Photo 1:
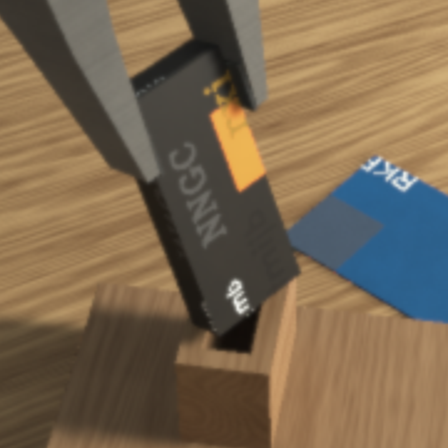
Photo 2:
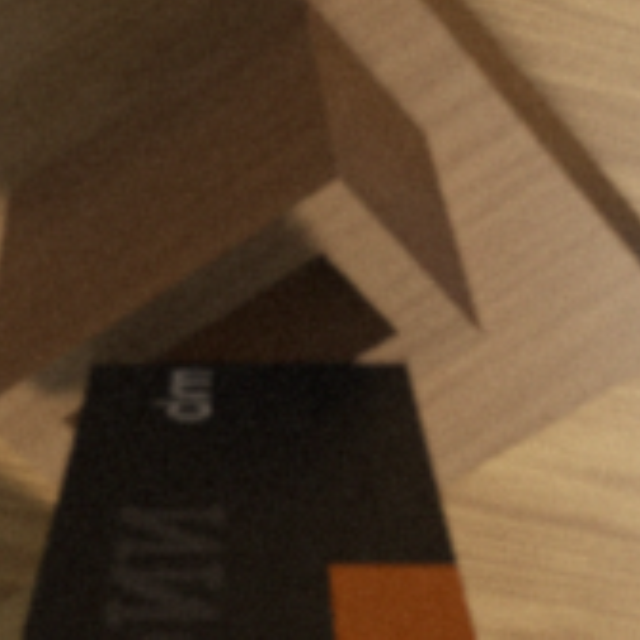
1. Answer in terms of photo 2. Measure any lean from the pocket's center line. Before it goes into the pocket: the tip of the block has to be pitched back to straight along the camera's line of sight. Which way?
Toward the lens
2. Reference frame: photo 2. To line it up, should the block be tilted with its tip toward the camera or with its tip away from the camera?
Tilt it 21.4° with its tip toward the camera.
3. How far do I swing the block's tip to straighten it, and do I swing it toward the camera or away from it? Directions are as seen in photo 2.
21.4°, toward the camera
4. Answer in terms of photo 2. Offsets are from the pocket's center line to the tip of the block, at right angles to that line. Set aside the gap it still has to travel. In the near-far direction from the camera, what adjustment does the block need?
Move it nearer the camera.
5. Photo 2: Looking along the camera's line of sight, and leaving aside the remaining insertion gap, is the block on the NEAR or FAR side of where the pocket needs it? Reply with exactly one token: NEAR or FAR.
FAR
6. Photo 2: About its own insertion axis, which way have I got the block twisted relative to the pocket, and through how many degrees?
Clockwise, through 37.6 degrees.
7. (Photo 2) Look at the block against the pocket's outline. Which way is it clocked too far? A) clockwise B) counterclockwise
A
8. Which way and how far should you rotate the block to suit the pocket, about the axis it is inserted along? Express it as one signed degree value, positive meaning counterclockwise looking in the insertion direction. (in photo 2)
+37.6°
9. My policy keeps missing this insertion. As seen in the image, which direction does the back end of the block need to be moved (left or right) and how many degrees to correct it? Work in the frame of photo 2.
Right, 2.2 degrees
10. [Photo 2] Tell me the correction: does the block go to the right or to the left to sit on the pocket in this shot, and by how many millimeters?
To the left, 1.7 millimeters
